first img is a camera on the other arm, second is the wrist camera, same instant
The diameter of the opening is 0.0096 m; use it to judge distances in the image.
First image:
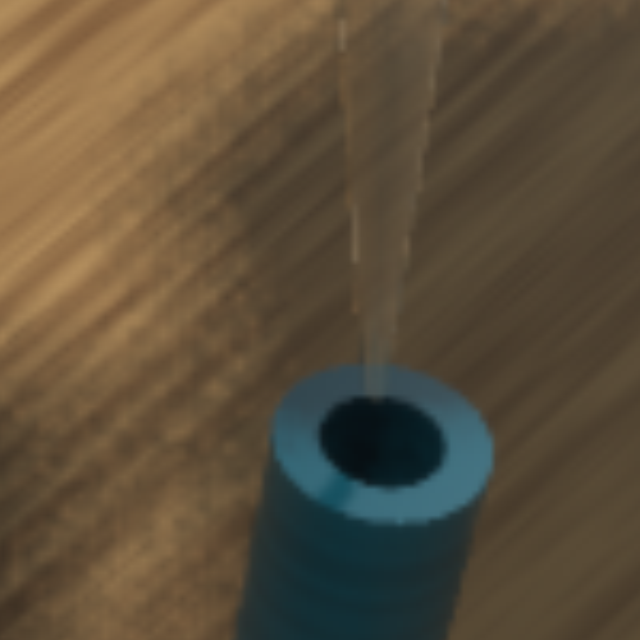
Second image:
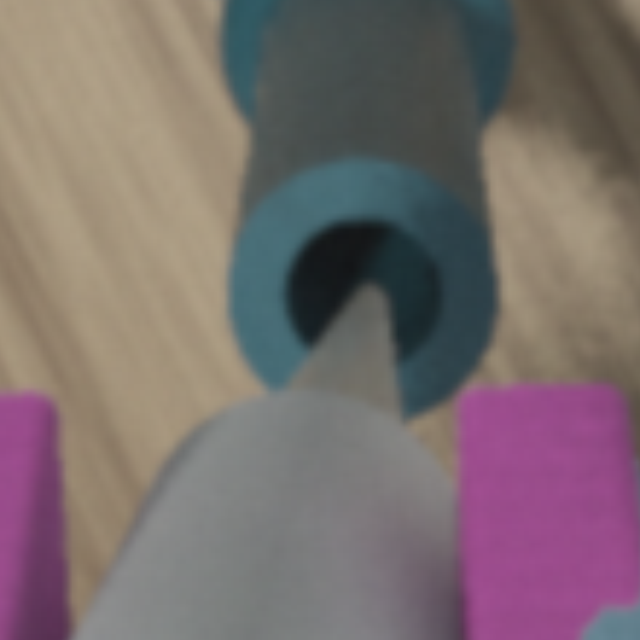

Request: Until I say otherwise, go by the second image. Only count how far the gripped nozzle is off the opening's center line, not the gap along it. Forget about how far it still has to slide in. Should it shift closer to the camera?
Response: No
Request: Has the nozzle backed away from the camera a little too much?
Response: No
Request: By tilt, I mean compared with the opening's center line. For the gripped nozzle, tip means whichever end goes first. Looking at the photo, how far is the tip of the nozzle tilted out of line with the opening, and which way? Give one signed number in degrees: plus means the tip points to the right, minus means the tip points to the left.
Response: 3°
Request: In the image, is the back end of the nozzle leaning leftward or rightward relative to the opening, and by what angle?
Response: Leftward, 3°
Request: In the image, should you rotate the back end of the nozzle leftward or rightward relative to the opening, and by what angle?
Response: Rightward, 3°
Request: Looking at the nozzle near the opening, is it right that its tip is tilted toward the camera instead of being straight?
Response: No
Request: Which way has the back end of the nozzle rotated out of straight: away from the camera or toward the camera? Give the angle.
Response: Toward the camera, 8°
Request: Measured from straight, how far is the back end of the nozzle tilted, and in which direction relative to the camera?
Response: 8°, toward the camera
